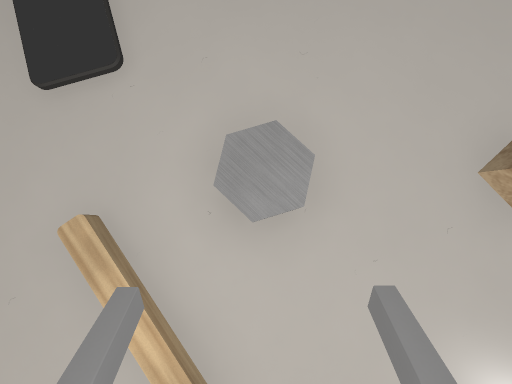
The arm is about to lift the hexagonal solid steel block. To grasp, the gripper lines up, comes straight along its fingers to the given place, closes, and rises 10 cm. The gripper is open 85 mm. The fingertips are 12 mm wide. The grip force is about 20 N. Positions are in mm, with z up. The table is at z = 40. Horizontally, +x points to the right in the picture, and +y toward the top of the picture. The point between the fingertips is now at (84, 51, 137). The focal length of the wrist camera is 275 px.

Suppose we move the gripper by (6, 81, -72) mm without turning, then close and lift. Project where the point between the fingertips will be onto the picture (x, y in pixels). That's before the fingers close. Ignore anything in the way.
(264, 142)

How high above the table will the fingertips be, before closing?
25 mm

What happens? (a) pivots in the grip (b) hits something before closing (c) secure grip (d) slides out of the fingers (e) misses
d

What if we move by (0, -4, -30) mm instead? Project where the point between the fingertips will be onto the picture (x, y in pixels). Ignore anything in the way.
(255, 289)

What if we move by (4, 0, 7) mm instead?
(269, 302)

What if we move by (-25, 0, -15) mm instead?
(196, 287)
